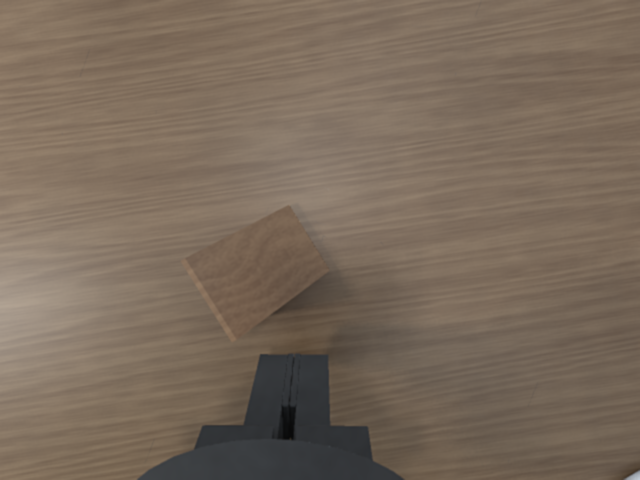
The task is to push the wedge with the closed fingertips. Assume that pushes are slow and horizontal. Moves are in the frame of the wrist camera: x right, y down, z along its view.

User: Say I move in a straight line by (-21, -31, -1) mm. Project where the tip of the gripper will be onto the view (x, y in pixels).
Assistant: (243, 294)

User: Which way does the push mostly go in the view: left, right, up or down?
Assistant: up

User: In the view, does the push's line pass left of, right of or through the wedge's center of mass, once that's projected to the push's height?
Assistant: Left of it

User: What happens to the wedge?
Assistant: It slides, and turns clockwise by about 35° (seen from above).

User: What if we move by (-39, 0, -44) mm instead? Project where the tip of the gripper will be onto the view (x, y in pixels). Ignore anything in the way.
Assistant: (145, 429)
